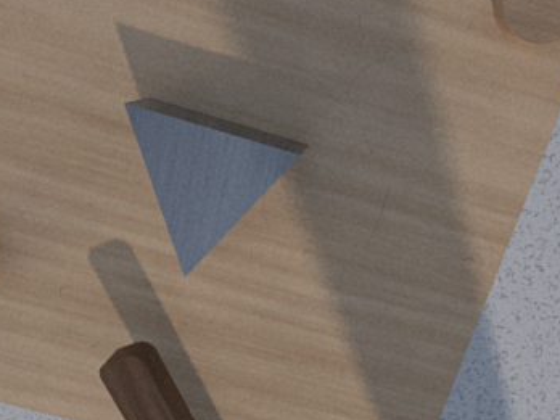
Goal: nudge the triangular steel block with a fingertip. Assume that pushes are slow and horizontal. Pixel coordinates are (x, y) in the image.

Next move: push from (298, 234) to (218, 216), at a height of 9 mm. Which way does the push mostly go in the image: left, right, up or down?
left

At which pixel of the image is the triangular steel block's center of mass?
(212, 175)

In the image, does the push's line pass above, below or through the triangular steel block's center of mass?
Below it

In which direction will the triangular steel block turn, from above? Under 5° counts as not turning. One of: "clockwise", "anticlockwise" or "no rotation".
clockwise
